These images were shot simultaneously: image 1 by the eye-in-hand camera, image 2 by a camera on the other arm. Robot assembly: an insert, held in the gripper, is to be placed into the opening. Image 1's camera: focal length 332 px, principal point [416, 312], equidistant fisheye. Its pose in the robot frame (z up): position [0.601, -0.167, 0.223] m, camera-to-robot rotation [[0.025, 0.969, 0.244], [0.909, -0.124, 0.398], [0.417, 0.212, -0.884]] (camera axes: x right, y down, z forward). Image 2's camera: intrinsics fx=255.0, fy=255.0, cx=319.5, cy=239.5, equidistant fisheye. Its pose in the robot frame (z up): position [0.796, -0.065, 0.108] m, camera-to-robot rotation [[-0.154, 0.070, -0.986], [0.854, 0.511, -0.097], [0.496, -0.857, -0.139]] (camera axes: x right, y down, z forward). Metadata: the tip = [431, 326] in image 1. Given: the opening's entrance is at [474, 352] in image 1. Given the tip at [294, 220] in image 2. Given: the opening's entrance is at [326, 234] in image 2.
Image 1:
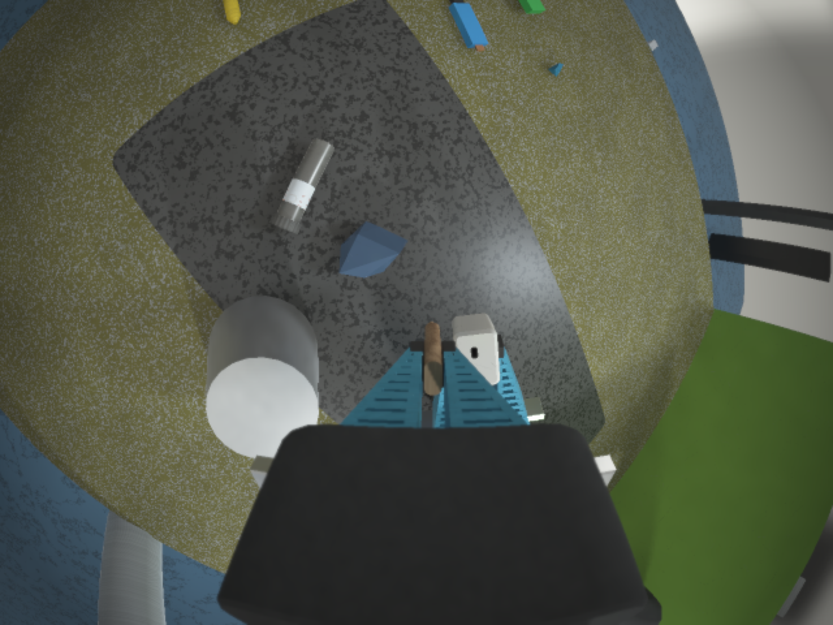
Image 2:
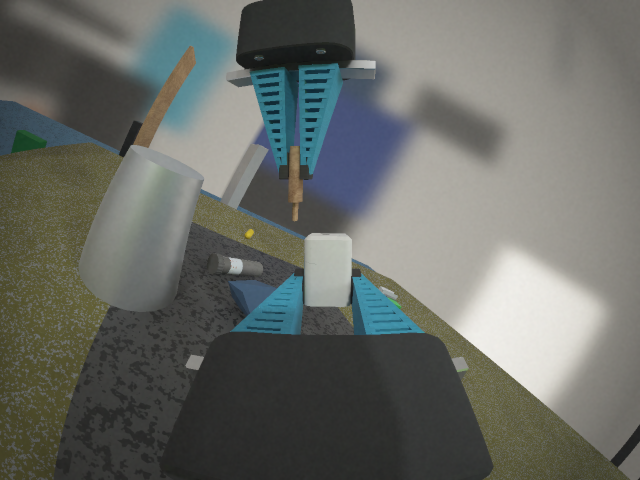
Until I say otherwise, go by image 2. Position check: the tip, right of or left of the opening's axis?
left

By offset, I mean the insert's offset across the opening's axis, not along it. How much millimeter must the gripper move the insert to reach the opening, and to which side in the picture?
18 mm to the right

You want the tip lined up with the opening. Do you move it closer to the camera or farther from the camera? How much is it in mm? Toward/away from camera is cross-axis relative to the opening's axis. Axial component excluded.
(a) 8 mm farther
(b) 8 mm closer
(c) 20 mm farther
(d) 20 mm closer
d

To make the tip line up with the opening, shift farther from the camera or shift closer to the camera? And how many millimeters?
closer, 20 mm

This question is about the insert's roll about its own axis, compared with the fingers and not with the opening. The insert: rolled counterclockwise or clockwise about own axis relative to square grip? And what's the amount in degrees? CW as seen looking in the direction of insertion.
Can't tell exactly from this view: somewhere between 10 deg clockwise and 18 deg counterclockwise. A closer look or another angle would help.

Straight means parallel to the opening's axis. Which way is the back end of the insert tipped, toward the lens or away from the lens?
Toward the lens

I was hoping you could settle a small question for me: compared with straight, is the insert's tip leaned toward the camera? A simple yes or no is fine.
No

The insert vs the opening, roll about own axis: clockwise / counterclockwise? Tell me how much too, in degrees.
Unclear from this view: probably between 31 deg clockwise and 2 deg clockwise. I'd look again from closer, or from another side.

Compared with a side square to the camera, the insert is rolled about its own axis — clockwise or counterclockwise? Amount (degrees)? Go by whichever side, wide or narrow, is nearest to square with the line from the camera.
Unclear from this view: probably between 45 deg clockwise and 3 deg counterclockwise. I'd look again from closer, or from another side.
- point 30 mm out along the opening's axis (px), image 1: [479, 378]
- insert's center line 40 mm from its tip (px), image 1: [433, 372]
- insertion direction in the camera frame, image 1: [0.09, -0.25, 0.97]
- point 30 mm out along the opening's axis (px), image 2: [326, 177]
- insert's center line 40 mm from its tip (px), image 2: [297, 154]
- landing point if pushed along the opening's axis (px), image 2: [294, 232]
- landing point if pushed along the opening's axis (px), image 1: [432, 322]
